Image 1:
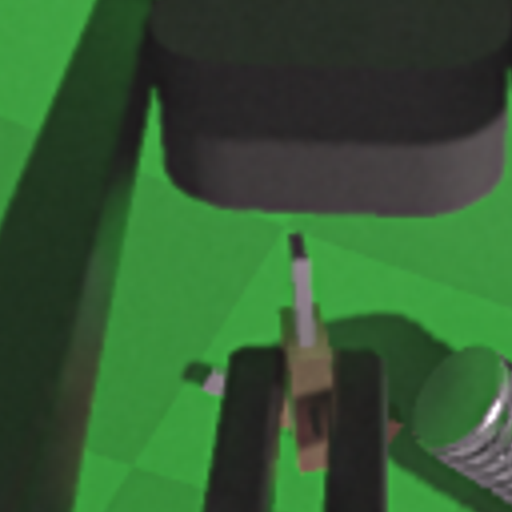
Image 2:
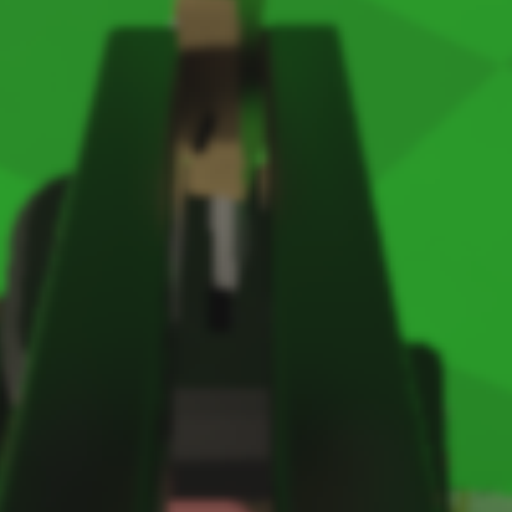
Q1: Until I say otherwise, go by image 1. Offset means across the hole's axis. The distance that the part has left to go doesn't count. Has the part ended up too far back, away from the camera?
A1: No
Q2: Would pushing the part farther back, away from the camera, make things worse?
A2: No
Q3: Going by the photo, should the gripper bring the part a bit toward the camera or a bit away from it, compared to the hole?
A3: A bit away from the camera, 1.8 mm.
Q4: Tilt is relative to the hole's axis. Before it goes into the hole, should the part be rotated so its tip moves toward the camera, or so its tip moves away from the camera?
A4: It should be rotated so its tip moves away from the camera.
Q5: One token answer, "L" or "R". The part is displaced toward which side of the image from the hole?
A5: L
